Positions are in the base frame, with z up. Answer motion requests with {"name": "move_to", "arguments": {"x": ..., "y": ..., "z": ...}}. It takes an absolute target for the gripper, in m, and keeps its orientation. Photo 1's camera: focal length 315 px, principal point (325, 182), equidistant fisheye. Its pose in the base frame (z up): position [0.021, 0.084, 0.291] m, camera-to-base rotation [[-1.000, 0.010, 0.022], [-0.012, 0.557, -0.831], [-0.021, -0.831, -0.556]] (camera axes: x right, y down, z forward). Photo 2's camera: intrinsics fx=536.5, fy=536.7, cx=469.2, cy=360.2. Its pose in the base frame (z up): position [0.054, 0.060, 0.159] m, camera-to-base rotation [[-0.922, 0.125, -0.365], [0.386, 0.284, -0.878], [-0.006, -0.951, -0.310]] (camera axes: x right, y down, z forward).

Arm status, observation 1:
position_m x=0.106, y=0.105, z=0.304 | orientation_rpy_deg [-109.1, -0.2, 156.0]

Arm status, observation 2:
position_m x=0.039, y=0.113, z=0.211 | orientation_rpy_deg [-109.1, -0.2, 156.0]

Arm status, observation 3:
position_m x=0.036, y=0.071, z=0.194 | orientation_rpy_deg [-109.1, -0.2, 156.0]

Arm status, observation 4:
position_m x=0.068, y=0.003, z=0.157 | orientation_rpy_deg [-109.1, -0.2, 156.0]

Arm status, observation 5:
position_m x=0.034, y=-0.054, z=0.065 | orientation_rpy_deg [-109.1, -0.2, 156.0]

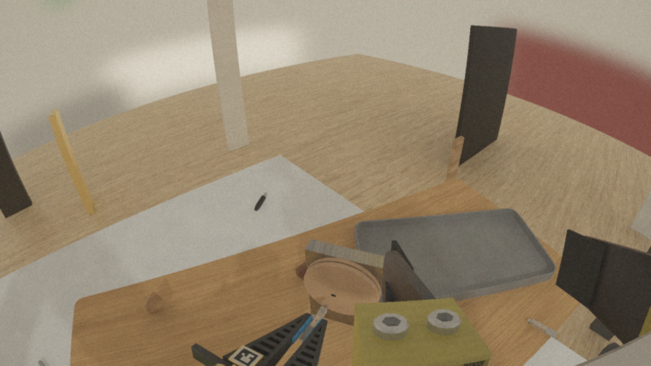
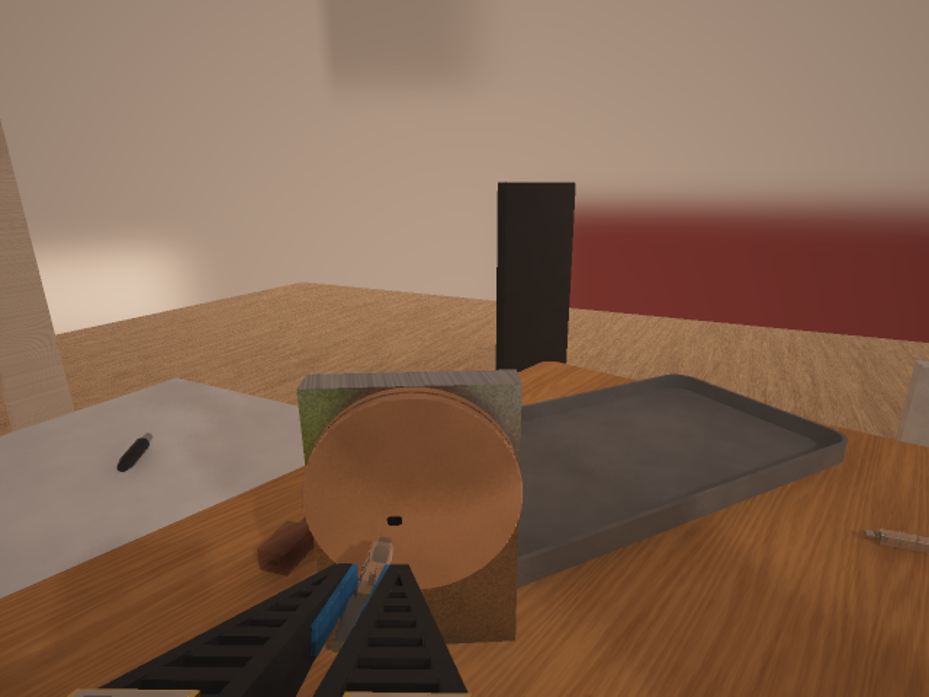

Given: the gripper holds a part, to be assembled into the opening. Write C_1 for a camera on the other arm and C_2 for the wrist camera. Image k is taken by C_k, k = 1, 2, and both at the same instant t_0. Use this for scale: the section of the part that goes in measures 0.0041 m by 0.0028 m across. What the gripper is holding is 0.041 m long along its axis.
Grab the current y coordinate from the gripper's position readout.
-0.054
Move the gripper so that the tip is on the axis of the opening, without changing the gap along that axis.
{"name": "move_to", "arguments": {"x": 0.032, "y": -0.053, "z": 0.062}}
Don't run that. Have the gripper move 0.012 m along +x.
{"name": "move_to", "arguments": {"x": 0.046, "y": -0.054, "z": 0.065}}
